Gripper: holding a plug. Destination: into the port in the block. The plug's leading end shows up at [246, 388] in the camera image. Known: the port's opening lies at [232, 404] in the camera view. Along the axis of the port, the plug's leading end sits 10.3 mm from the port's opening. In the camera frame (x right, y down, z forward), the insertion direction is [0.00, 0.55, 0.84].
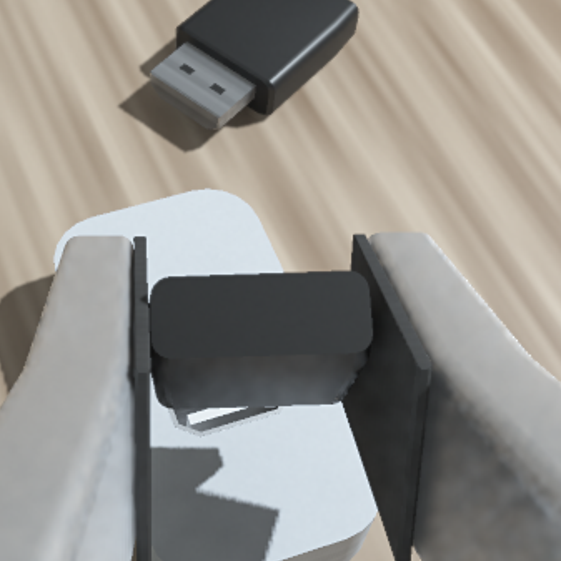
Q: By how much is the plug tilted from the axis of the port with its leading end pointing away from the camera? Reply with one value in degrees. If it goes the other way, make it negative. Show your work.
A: If it were straight, the plug would be seen about 28° from end-on
It's seen about 12° from end-on
Its rear end leans 28 - 12 = 16° closer to the camera, so its leading end points farther from the camera
So: 16

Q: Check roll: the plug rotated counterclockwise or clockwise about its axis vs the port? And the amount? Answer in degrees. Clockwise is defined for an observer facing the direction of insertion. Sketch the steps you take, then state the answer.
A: Across its leading end, its midline runs from [185, 390] to [308, 386]
Matched to the port, that would run from [188, 408] to [304, 368]
So it's rolled about 18° clockwise
So: 18° clockwise

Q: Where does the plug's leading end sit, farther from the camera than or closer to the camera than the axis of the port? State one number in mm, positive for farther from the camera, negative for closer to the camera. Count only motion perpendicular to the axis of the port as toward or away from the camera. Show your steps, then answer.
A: Leading end at [246, 388], port at [232, 404]
Gap along the axis ≈ 10.3 mm
Pushed straight in, it lands at [240, 428]
Its miss has a component of 22.6 px closer to the camera
Scale that way ≈ 7.35 px/mm
Offset = 22.6 / 7.35 = 3.1 mm
So: -3.1

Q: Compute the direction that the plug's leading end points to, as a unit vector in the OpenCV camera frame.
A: [0.05, 0.28, 0.96]

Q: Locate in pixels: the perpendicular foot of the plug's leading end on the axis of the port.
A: [238, 362]
